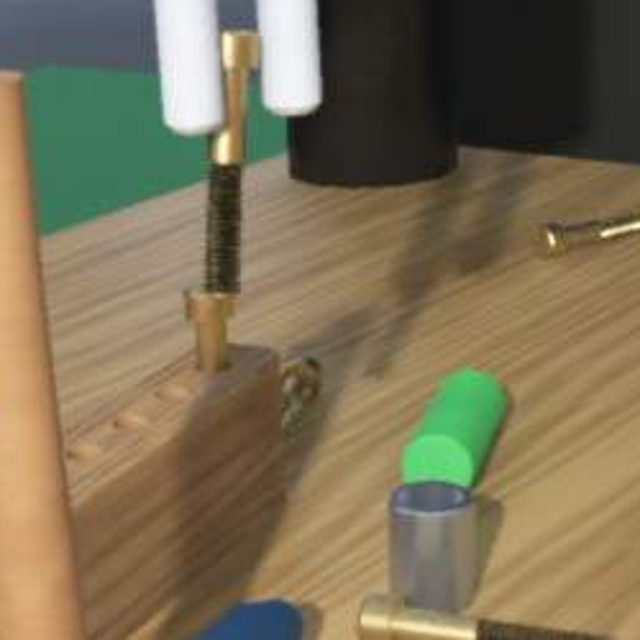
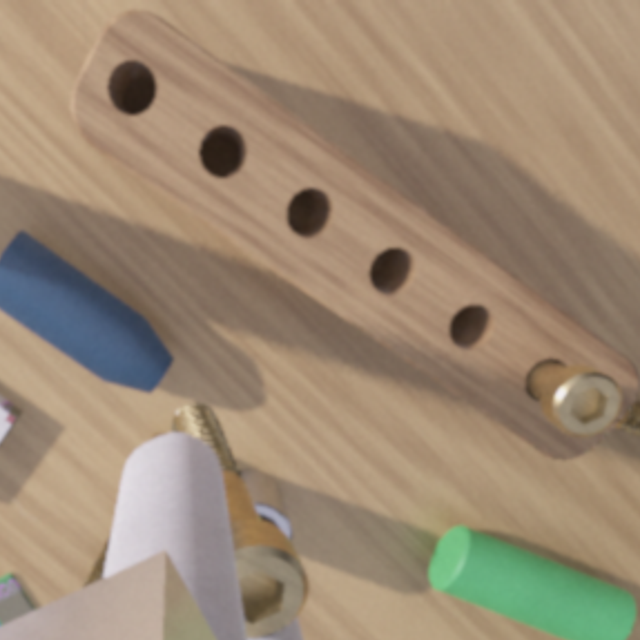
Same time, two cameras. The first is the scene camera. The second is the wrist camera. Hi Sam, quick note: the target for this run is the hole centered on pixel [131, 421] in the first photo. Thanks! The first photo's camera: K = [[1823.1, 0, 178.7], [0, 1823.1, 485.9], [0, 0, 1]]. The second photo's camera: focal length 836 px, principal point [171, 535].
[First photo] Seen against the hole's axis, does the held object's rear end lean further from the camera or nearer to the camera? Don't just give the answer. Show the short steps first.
If it were straight, the held object would be seen about 73° from end-on
It's seen about 82° from end-on
Its rear end leans 82 - 73 = 9° further from the camera, so its tip points nearer to the camera
Answer: further

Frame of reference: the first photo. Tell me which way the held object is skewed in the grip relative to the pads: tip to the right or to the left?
left

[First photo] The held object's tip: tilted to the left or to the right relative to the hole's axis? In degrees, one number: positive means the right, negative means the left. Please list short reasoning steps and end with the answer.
Tip at [221, 293]
50 mm back along its center line: [229, 40]
If it were straight, that would be at [207, 44]
The difference has a component of 23.1 px to the right
At about 5.13 px/mm, that's 23.1 / 5.13 = 4.5 mm
Its rear end leans asin(4.5 / 50) = 5° that way, so its tip points to the left
Answer: -5

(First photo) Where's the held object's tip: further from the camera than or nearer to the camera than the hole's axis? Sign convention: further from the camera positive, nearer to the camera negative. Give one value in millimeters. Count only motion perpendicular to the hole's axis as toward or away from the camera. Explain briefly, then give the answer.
The first photo: tip at [221, 293], hole at [131, 421]
The second photo: tip at [194, 424], hole at [392, 271]
Let g be the gap along the axis, d the offset away from the first photo's camera, and s the offset to the right in the first photo
s ≈ 21.4 mm
In the first photo it looks 24.6 mm out along the axis: 0.94 g + 0.35 d - 0.01 s = 24.6
In the second photo it looks -15.5 mm out along the axis: 0.23 g + 0.89 d + 0.4 s = -15.5
Solving: g = 40.3 mm, d = -37.5 mm
Answer: -37.5
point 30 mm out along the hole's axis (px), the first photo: [121, 297]
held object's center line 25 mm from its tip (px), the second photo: [218, 491]
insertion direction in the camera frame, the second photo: [0.04, -0.40, 0.92]
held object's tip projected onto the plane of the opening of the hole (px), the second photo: [197, 370]
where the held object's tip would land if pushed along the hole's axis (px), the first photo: [232, 477]

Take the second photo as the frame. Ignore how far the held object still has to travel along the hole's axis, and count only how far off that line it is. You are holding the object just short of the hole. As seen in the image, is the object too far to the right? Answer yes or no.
No

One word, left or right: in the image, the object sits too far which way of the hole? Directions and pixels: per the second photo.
left

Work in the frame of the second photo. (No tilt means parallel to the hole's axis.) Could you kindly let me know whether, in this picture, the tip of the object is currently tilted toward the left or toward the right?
The tip is tilted toward the left.

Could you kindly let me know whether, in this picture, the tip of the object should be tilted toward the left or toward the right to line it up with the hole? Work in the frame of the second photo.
The tip should be tilted toward the right.
